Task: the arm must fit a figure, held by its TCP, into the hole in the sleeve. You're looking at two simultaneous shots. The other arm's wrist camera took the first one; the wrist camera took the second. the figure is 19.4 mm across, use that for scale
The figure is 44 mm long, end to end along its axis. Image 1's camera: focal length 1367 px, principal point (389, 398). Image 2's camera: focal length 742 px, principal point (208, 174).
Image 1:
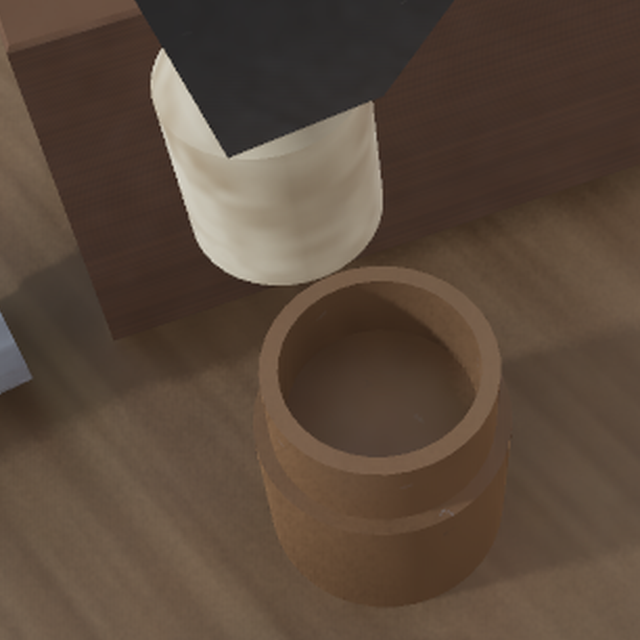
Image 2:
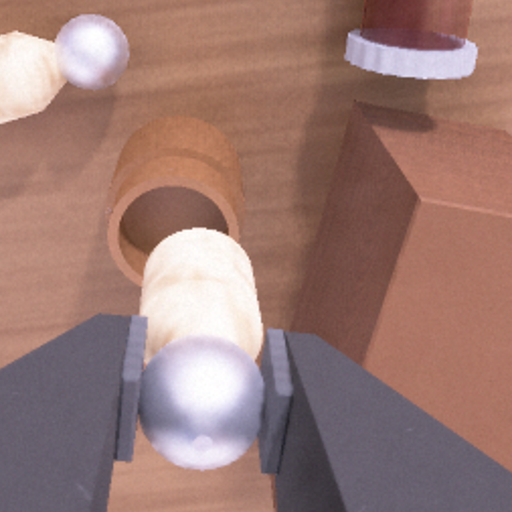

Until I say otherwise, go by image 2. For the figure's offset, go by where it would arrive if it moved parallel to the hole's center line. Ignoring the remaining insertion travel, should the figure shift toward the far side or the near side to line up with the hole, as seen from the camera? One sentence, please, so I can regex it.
It should shift toward the far side.
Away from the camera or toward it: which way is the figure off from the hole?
toward
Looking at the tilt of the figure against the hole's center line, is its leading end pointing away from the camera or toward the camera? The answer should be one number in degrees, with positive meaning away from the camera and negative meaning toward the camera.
2
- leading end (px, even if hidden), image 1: (287, 208)
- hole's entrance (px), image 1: (379, 365)
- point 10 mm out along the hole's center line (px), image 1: (376, 319)
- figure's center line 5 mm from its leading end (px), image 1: (280, 176)
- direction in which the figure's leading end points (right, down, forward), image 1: [0.06, 0.49, 0.87]
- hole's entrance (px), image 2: (173, 237)
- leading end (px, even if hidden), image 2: (198, 277)
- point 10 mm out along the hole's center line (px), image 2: (171, 259)
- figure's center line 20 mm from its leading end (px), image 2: (200, 338)
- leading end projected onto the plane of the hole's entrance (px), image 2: (199, 210)
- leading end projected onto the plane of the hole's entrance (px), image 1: (308, 357)
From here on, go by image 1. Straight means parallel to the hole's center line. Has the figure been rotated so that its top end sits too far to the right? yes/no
no
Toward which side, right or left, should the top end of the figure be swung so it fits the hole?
right
